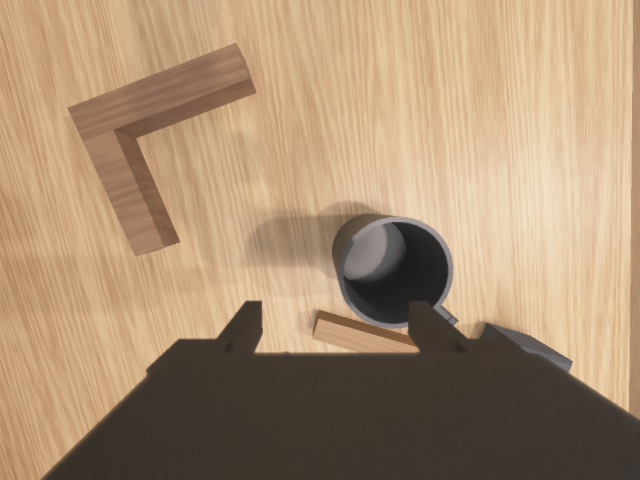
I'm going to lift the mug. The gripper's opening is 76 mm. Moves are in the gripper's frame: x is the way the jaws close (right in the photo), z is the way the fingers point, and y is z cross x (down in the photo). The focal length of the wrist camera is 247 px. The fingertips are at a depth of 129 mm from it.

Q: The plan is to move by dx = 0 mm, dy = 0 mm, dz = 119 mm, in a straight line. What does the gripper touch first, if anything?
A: The mug

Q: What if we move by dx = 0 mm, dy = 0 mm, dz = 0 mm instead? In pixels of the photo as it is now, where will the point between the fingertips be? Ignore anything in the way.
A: (335, 316)

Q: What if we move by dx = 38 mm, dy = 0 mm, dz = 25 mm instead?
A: (393, 299)
